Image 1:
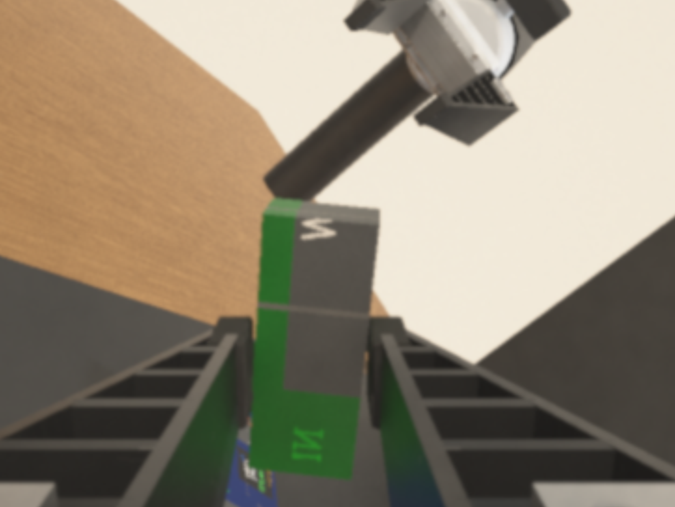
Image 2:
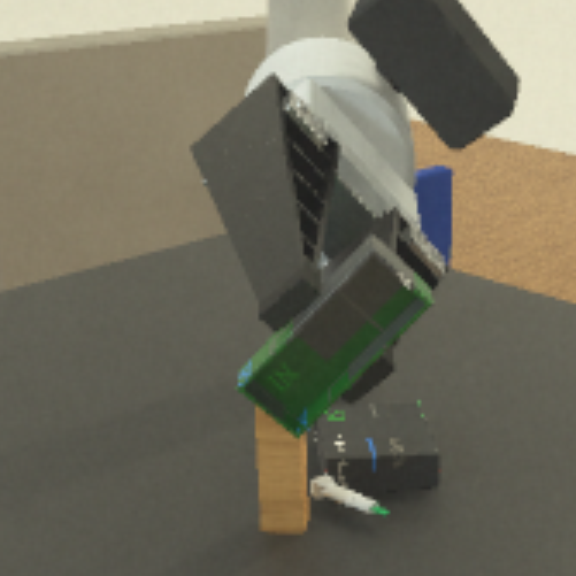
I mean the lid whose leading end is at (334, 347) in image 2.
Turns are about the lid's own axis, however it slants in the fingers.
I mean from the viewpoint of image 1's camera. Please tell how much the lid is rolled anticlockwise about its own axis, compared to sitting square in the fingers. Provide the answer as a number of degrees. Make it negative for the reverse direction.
-5
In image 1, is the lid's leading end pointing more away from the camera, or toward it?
away
